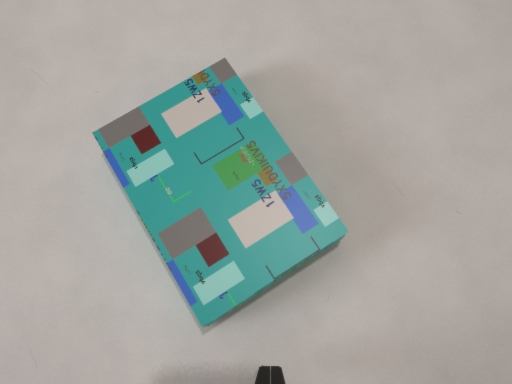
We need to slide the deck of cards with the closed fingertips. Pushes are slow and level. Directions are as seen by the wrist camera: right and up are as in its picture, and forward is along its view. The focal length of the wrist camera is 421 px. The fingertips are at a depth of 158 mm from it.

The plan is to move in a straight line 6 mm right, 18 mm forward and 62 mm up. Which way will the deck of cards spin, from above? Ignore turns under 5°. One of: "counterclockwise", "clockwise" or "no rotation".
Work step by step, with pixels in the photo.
The push goes from (270, 371) to (282, 203).
In the photo, it goes mostly up.
The center of mass is at (217, 186).
The push's line passes right of the center of mass.
Pushing up, right of the center of mass, turns it counterclockwise.
Answer: counterclockwise
